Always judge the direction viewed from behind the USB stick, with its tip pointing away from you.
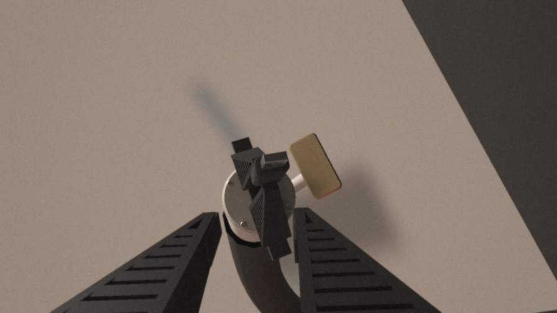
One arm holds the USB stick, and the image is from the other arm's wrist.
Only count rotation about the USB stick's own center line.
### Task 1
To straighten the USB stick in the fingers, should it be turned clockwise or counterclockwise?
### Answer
Clockwise
